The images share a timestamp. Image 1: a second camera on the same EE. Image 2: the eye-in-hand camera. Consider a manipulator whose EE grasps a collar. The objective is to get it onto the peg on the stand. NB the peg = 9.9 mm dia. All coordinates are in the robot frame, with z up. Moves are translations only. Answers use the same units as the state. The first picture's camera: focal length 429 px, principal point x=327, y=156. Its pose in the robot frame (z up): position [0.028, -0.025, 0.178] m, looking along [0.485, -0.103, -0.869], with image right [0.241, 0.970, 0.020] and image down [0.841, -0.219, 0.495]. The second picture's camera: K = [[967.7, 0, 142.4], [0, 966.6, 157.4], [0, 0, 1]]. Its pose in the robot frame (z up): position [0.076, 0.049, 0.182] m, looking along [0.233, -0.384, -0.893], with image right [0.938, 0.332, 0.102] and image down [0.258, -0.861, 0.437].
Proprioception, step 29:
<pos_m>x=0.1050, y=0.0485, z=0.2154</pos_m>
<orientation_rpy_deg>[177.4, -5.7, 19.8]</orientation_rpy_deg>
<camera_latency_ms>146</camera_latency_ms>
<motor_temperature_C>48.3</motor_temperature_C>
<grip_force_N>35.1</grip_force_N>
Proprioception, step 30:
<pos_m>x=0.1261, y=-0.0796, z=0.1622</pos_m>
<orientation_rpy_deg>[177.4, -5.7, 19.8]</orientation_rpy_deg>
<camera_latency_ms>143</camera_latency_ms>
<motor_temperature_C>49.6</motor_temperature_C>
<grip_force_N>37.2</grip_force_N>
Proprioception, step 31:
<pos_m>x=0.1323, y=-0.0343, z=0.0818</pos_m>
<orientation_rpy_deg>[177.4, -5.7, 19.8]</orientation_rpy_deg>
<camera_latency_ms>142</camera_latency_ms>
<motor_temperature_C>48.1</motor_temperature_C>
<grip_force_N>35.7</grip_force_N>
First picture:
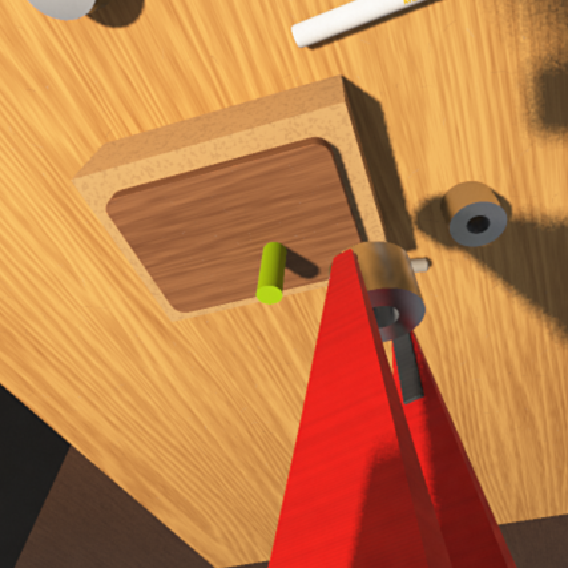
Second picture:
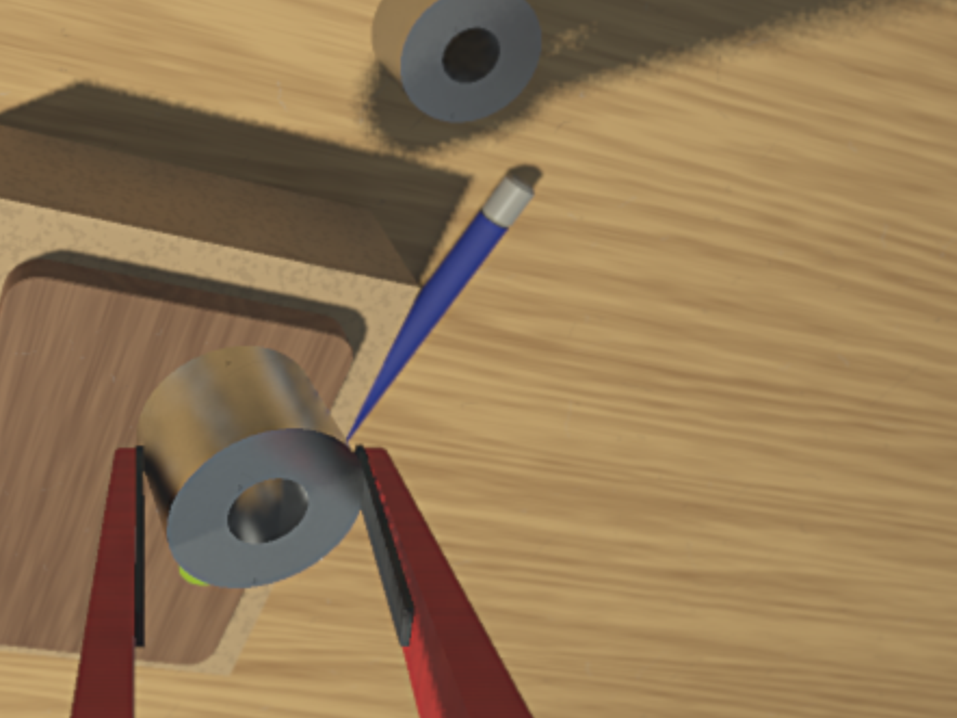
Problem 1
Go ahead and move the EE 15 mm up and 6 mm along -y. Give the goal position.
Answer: x=0.1323, y=-0.0403, z=0.0968
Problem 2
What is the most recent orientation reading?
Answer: [177.4, -5.7, 19.8]
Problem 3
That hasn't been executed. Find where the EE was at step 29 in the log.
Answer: x=0.1050, y=0.0485, z=0.2154
